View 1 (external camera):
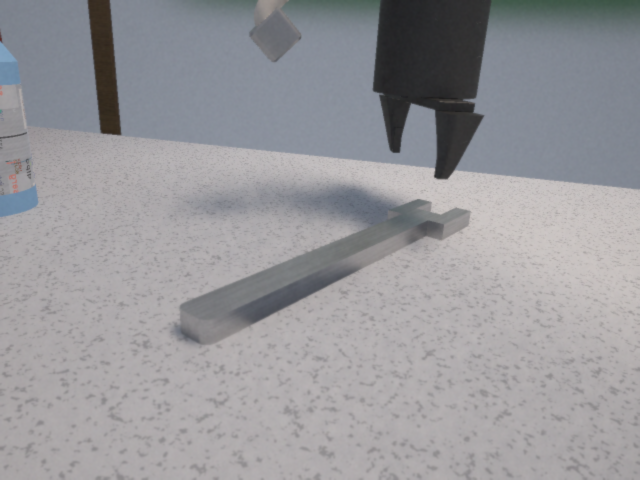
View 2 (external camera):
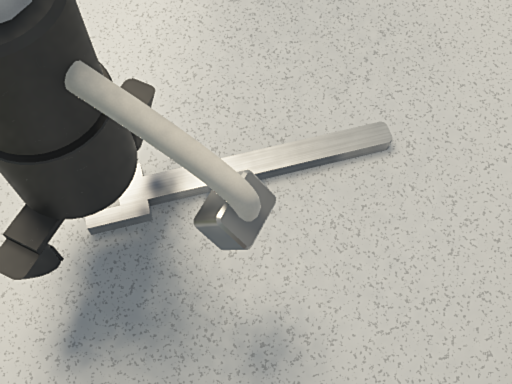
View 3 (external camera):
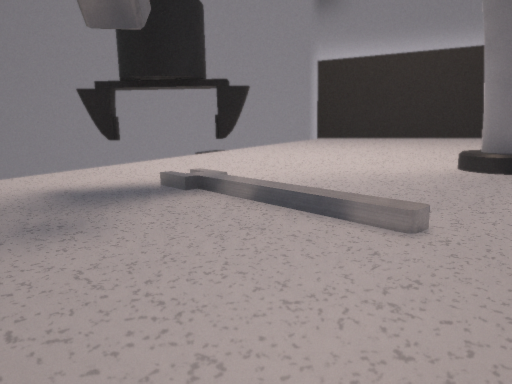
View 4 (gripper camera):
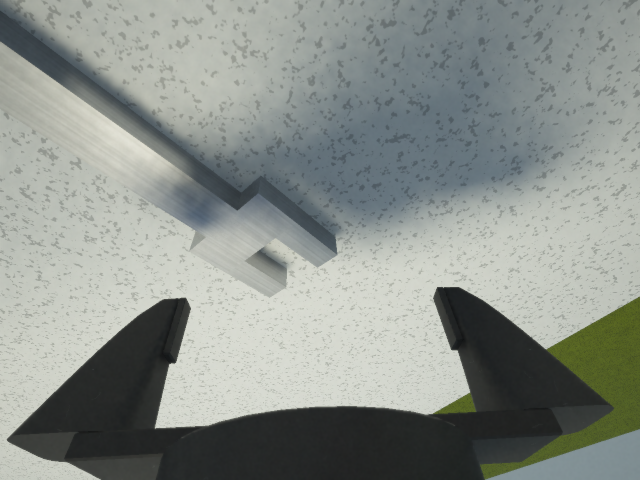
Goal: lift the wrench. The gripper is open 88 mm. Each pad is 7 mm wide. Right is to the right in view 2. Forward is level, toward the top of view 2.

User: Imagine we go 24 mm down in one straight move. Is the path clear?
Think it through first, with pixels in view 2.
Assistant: Path of the gripper's tip: (97, 202) to (106, 217)
Height above the table: 43 mm to 19 mm
Nothing is in the way.
Answer: Yes.
